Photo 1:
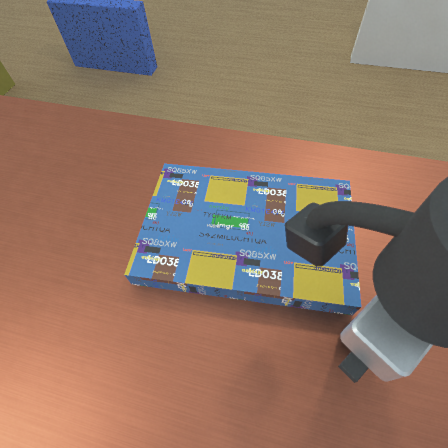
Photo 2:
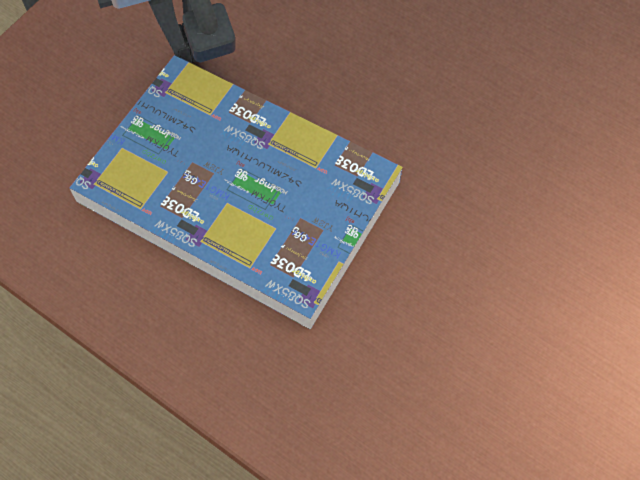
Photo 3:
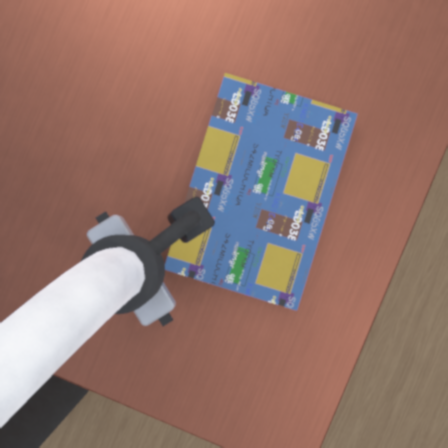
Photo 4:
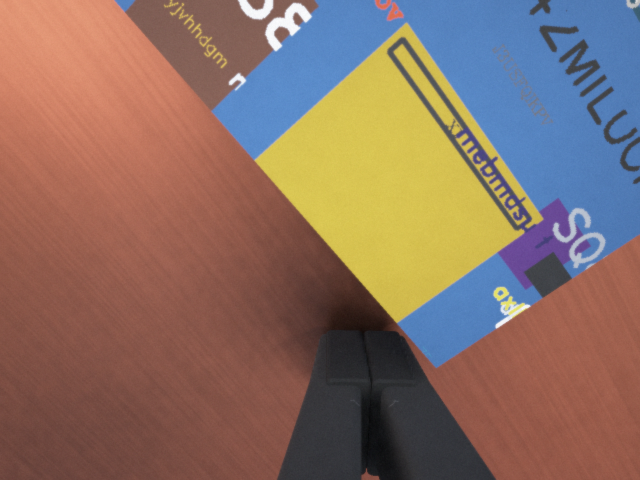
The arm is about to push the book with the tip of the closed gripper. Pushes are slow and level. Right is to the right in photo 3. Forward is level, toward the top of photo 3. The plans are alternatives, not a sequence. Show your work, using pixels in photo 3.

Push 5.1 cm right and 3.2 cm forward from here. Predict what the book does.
Center of mass: (260, 192)
Path: (145, 264) to (195, 234)
Looking along the push, its line passes 0.1 cm right of the center of mass.
The fingertip meets that side 49° from head-on, so it slides along it, and the force ends up right of the center of mass.
That turns it counterclockwise.
Answer: It slides, and turns counterclockwise by about 15° (seen from above).

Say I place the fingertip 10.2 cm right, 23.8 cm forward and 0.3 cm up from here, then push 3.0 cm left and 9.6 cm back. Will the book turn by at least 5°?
Center of mass: (260, 192)
Path: (244, 36) to (215, 128)
Looking along the push, its line passes 6.4 cm right of the center of mass.
Pushing on the right turns it counterclockwise.
Answer: Yes.

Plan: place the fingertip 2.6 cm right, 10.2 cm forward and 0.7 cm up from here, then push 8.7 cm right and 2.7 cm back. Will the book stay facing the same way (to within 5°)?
Center of mass: (260, 192)
Path: (170, 166) to (254, 192)
Looking along the push, its line passes 0.2 cm right of the center of mass.
That leaves almost no lever to turn it.
Answer: Yes.

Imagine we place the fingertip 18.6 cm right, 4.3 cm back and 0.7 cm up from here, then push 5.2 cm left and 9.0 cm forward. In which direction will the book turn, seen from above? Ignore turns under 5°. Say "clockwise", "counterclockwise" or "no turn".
Center of mass: (260, 192)
Path: (326, 307) to (276, 219)
The line of the push goes through the center of mass.
The fingertip meets that side 43° from head-on, so it slides along it, and the force ends up left of the center of mass.
That turns it clockwise.
Answer: clockwise
